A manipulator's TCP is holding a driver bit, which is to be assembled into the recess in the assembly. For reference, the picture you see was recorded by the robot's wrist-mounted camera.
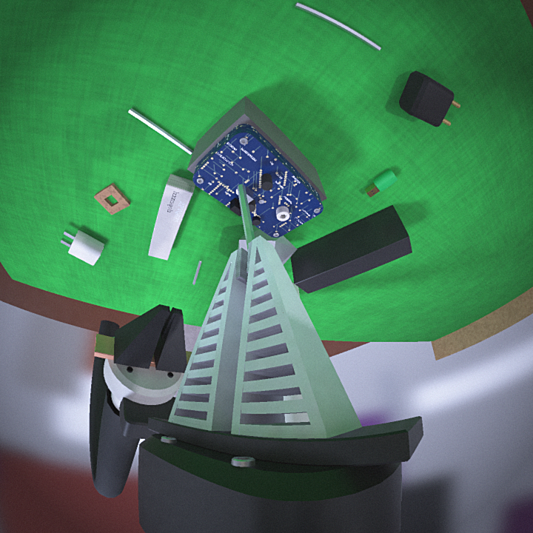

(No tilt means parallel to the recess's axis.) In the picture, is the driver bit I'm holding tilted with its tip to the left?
Yes
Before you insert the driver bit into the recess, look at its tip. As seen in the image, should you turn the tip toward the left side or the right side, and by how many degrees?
The right side, 7 degrees
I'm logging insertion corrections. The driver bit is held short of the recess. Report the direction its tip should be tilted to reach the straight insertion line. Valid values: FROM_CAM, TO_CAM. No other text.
FROM_CAM
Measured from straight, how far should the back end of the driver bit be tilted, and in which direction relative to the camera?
7°, toward the camera
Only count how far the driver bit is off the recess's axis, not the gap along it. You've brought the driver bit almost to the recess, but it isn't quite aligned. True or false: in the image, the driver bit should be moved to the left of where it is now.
False
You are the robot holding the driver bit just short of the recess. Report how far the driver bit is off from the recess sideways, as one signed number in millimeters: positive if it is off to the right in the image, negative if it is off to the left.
-23.6 mm
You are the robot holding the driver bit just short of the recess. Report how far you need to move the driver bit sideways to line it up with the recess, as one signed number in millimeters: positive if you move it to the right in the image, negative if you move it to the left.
+23.6 mm
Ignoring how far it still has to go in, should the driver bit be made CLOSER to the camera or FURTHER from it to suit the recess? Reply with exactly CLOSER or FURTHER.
FURTHER
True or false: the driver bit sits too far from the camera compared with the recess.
False
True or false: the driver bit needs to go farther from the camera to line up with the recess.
True
